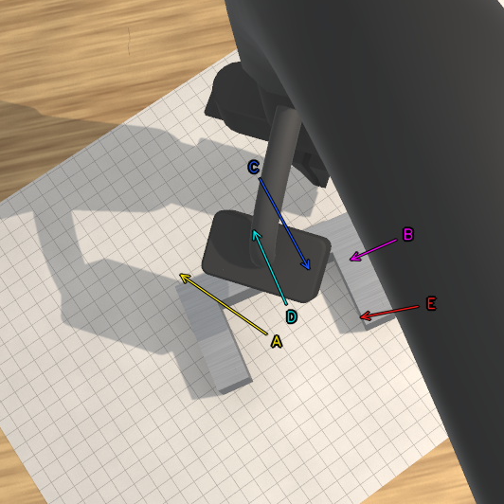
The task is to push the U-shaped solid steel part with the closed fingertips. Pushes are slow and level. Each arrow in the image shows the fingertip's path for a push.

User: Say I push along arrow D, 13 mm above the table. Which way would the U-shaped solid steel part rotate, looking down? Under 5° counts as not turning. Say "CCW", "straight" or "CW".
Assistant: straight
